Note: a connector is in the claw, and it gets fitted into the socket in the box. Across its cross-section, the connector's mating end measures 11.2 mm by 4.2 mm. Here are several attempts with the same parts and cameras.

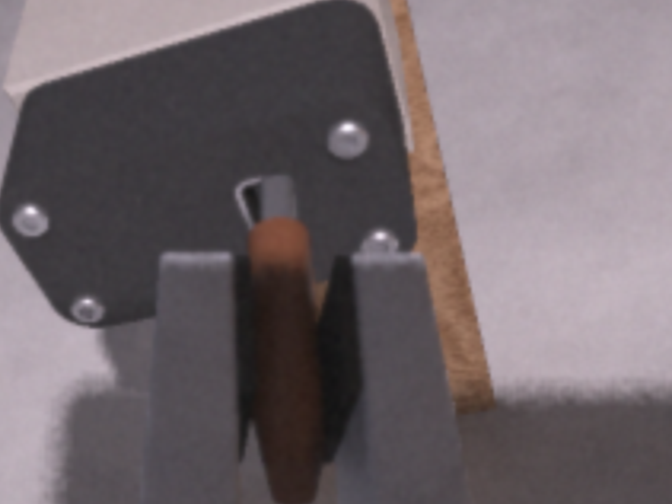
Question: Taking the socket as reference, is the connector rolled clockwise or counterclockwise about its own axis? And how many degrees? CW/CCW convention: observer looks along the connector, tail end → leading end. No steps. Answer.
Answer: clockwise, 11 deg
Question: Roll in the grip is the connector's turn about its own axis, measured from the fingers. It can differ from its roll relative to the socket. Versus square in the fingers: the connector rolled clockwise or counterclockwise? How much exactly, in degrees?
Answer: counterclockwise, 10 deg
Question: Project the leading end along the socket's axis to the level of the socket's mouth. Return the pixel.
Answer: x=279, y=163

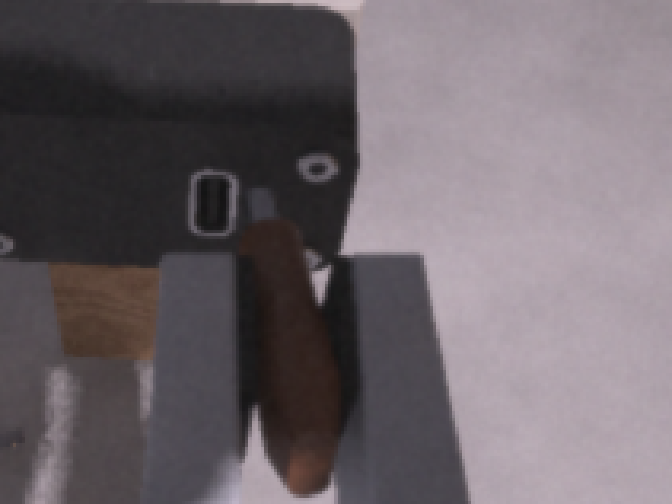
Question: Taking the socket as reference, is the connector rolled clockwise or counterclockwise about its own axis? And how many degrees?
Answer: 0 deg
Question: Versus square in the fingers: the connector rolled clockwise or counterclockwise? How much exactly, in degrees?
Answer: 0 deg
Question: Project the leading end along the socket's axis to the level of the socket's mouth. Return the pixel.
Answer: x=258, y=169

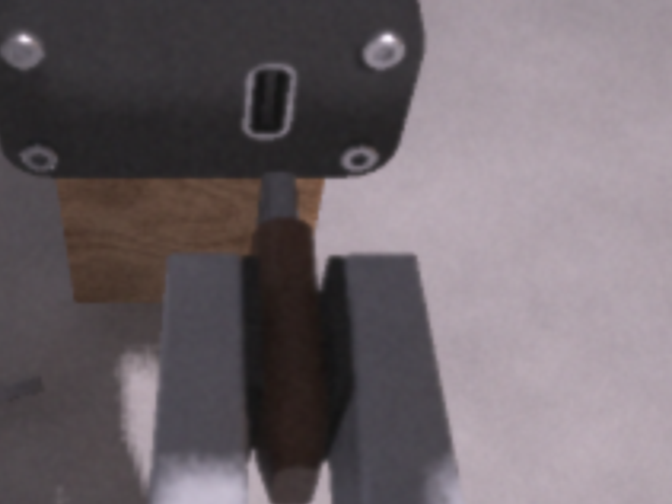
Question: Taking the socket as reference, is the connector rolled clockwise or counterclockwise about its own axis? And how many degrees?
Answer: 0 deg
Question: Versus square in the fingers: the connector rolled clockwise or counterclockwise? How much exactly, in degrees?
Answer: 0 deg
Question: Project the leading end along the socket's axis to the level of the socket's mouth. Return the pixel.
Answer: x=269, y=102

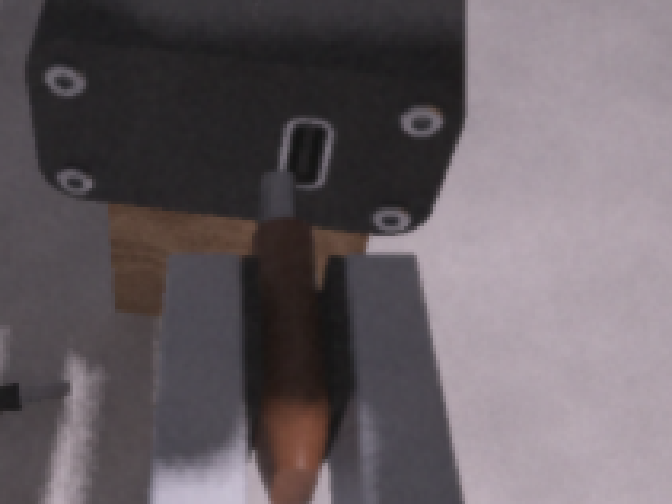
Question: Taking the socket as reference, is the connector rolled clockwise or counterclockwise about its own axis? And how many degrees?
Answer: counterclockwise, 1 deg
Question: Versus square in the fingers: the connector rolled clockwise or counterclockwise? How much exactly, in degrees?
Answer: 0 deg
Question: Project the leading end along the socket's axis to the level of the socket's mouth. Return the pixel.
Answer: x=283, y=132

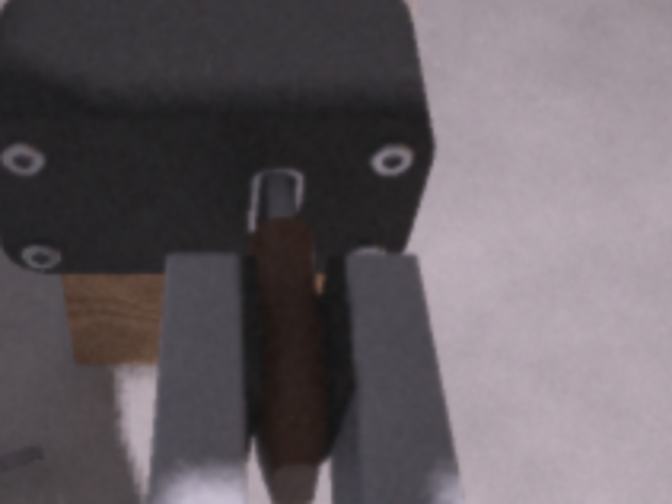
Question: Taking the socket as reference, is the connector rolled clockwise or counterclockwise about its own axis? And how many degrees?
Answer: counterclockwise, 2 deg
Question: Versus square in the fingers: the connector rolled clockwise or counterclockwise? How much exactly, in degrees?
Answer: counterclockwise, 2 deg
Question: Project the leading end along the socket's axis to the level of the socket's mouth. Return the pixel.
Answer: x=273, y=182

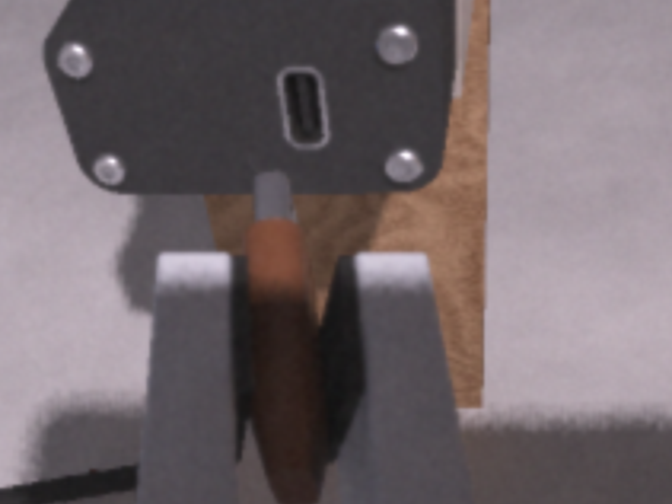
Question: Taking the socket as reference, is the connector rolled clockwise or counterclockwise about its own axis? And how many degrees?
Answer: counterclockwise, 1 deg
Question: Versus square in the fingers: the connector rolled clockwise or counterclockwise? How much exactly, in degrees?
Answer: counterclockwise, 14 deg
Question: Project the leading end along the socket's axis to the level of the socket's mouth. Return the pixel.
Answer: x=305, y=98

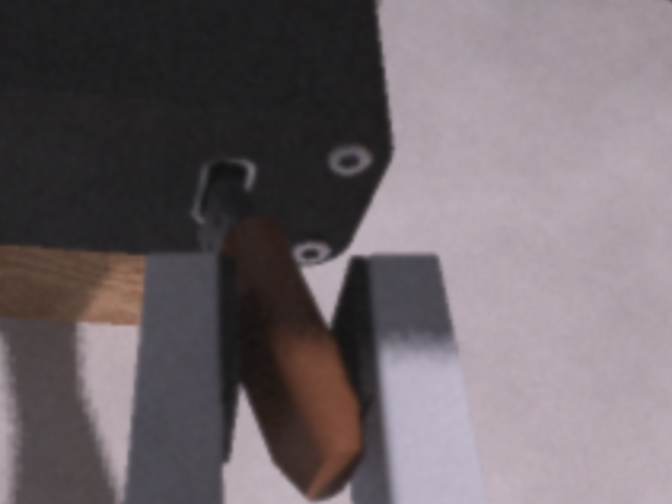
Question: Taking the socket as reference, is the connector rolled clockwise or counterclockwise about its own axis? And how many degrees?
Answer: clockwise, 3 deg
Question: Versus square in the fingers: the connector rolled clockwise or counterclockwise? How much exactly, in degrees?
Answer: clockwise, 9 deg
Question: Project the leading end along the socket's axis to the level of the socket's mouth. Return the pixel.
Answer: x=219, y=201

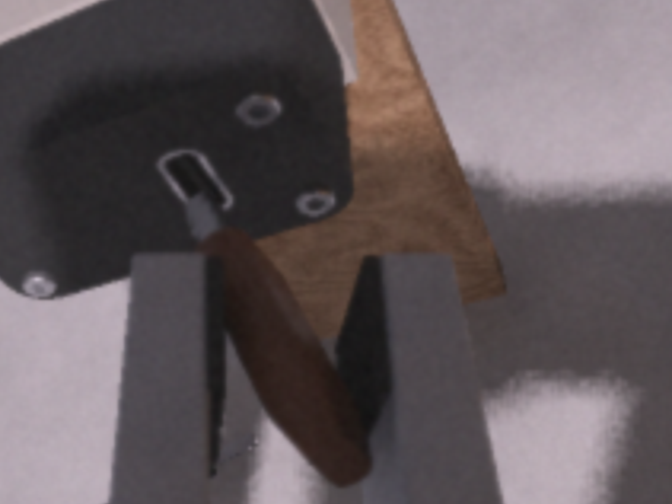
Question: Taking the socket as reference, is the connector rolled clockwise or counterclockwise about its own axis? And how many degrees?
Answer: counterclockwise, 3 deg
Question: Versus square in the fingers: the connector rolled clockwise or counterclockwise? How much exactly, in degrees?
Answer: counterclockwise, 32 deg
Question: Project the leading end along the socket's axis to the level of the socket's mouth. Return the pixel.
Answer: x=213, y=164
